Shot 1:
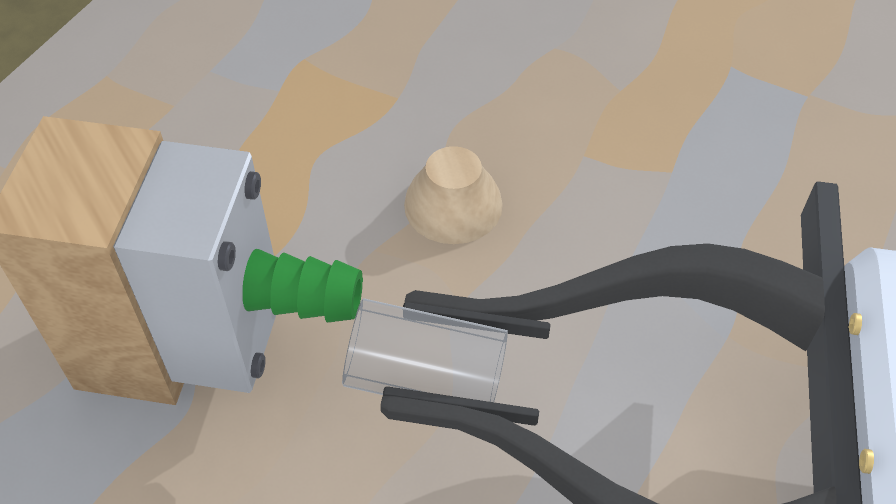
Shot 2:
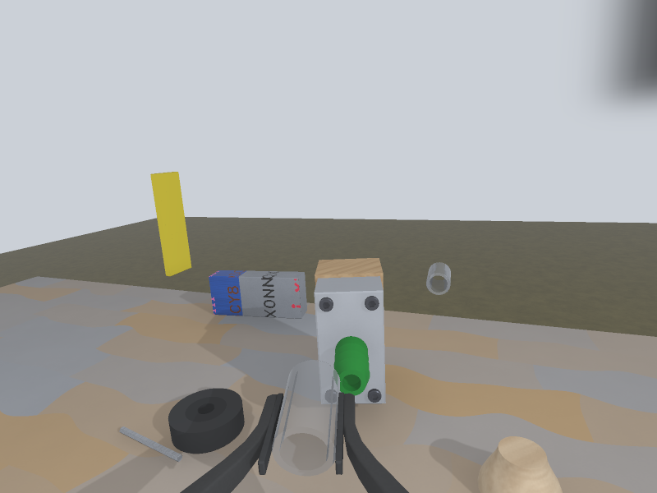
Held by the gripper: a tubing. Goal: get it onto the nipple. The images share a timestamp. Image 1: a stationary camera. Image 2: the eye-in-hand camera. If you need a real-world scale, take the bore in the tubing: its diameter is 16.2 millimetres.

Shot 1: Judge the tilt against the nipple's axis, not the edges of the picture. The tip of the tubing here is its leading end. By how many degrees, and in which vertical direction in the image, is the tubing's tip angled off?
4° up
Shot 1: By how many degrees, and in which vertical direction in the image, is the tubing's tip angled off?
4° up
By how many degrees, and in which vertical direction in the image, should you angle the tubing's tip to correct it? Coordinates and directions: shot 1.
4° down
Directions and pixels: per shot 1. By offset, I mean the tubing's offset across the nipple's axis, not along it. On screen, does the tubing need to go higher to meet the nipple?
Yes
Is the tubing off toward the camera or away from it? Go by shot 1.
toward
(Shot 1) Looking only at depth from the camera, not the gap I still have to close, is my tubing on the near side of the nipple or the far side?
It's on the near side.
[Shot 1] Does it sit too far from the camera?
No.
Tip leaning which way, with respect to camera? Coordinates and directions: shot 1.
Toward the camera.
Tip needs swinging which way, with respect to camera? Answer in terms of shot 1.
Away from the camera.
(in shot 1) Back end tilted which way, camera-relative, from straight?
Away from the camera.
